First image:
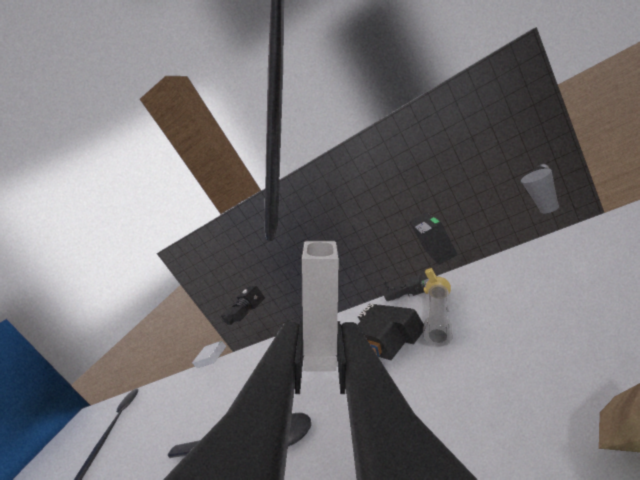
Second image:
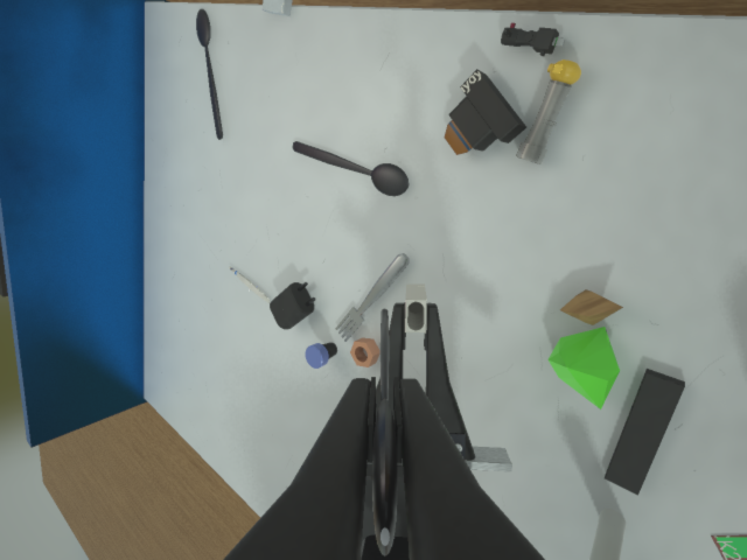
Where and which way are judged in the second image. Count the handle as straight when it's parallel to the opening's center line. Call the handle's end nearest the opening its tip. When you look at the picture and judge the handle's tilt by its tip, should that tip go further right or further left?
The tip should go further right.
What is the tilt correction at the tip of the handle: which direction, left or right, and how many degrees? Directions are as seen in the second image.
Right, 4°
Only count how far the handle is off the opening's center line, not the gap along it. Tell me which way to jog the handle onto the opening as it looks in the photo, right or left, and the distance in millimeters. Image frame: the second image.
Right, 17.0 millimeters
